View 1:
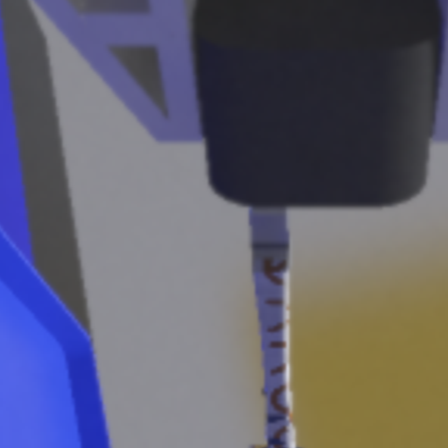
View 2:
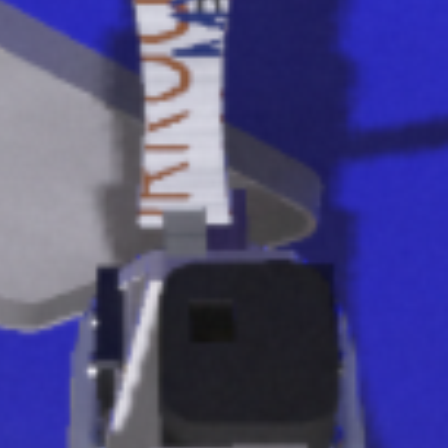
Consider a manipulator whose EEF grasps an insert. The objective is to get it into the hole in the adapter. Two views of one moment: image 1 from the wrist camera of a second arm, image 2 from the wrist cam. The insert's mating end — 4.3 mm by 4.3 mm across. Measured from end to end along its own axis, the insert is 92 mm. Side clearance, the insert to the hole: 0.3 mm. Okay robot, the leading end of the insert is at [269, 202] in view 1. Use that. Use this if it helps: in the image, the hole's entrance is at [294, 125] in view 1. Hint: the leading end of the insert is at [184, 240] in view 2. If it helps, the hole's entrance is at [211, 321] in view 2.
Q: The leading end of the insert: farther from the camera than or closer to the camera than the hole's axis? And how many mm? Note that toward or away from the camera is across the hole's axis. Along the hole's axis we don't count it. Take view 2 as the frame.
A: Farther, 3.1 mm
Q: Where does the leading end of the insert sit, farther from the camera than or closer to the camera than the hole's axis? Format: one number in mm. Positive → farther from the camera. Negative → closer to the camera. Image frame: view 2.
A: 3.1
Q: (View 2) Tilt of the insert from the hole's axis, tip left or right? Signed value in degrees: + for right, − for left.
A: 0
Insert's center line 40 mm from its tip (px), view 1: [279, 429]
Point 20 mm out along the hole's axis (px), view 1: [297, 274]
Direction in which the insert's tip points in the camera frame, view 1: [0.00, -0.67, -0.74]
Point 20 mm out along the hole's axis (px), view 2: [213, 223]
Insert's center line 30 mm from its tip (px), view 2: [182, 61]
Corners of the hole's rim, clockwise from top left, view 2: [189, 302], [233, 301], [234, 340], [190, 341]
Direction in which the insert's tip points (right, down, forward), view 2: [0.02, 0.63, 0.78]
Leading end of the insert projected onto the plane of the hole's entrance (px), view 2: [185, 297]
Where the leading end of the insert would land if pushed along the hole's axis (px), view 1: [264, 109]
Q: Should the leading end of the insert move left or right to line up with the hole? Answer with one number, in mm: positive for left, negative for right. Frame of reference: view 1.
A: -3.0
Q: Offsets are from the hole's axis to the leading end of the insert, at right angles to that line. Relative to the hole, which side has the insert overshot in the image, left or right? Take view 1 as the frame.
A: Left
